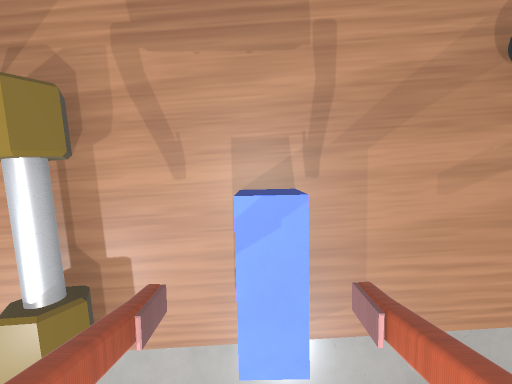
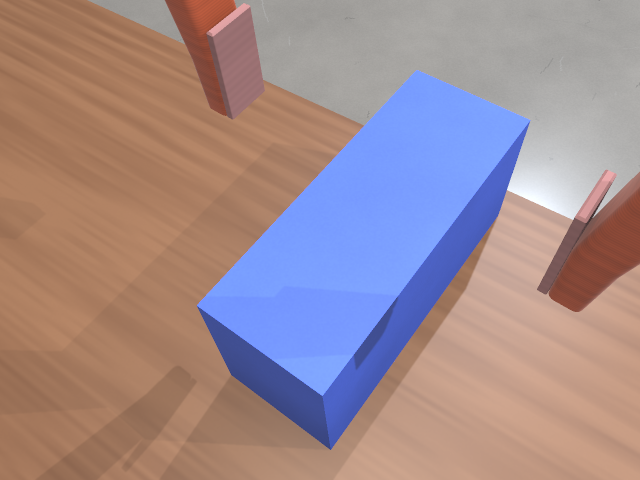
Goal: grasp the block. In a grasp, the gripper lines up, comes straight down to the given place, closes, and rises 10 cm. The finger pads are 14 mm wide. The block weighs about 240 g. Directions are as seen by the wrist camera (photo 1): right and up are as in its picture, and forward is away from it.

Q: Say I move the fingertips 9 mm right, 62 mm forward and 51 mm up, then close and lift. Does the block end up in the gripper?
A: Yes.

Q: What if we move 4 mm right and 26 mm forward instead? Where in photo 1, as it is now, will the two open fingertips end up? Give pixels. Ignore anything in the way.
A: (189, 279) and (341, 277)

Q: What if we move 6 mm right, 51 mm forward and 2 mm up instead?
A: (201, 263) and (331, 261)
